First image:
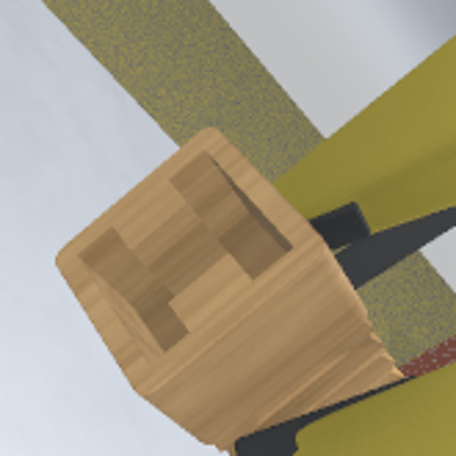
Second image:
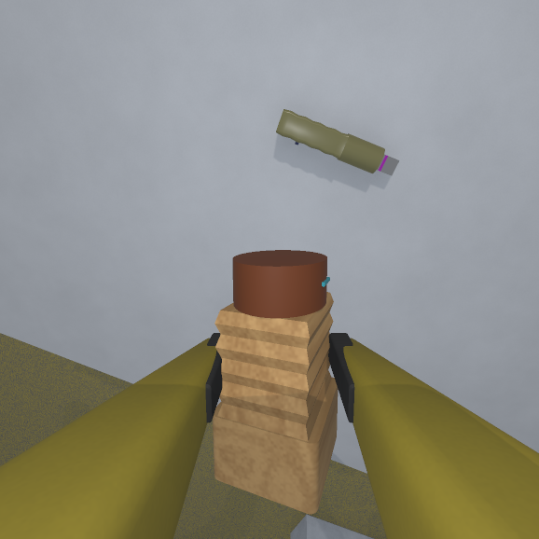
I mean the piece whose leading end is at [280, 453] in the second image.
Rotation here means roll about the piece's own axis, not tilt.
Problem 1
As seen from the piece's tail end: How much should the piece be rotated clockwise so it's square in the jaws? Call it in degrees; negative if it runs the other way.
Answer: -20.8
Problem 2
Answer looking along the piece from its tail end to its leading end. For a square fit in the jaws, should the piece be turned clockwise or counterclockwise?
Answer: Counterclockwise
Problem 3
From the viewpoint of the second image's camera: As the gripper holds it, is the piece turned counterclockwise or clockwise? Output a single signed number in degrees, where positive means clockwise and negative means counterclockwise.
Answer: 20.8
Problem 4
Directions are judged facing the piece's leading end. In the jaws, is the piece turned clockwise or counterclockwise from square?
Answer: Counterclockwise
